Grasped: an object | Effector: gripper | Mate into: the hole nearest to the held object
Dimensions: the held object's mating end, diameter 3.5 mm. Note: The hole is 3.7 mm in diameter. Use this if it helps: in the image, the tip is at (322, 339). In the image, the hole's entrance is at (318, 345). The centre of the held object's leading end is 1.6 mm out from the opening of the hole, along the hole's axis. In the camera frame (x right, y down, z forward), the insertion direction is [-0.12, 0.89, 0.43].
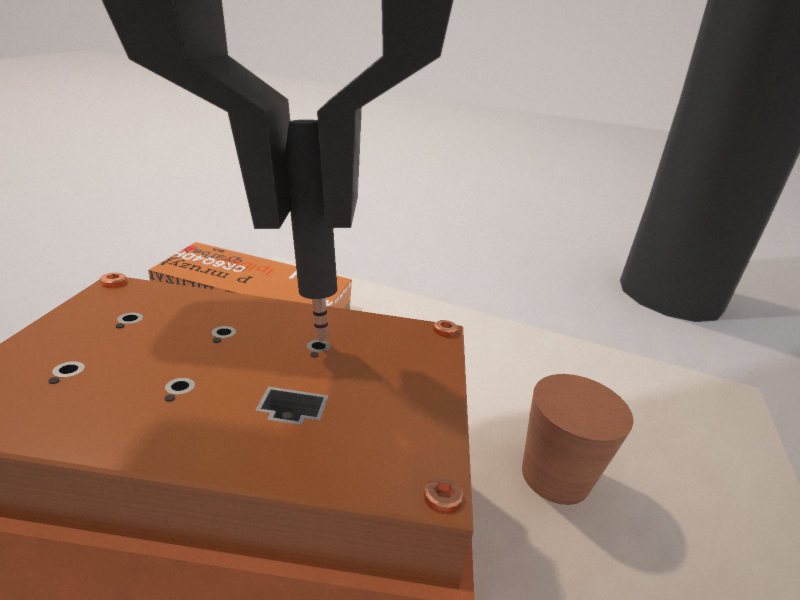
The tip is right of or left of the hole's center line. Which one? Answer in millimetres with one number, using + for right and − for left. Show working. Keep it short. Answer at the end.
Tip at (322, 339), hole at (318, 345)
Gap along the axis ≈ 1.6 mm
Pushed straight in, it lands at (322, 344)
Its miss has a component of 3.4 px right
Scale that way ≈ 3.87 px/mm
Offset = 3.4 / 3.87 = 0.9 mm
So: 0.9
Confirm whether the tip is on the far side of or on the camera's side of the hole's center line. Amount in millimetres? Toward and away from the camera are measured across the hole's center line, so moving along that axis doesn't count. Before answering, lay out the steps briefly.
Tip at (322, 339), hole at (318, 345)
Gap along the axis ≈ 1.6 mm
Pushed straight in, it lands at (322, 344)
Its miss has a component of 1.8 px away from the camera
Scale that way ≈ 2.01 px/mm
Offset = 1.8 / 2.01 = 0.9 mm
So: far side, 0.9 mm
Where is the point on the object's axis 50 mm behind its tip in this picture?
(305, 141)
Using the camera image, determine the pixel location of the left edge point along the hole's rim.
(311, 345)
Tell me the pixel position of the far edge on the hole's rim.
(318, 342)
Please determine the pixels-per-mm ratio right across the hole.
3.9
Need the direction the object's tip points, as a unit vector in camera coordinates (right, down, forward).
[0.01, 0.89, 0.45]
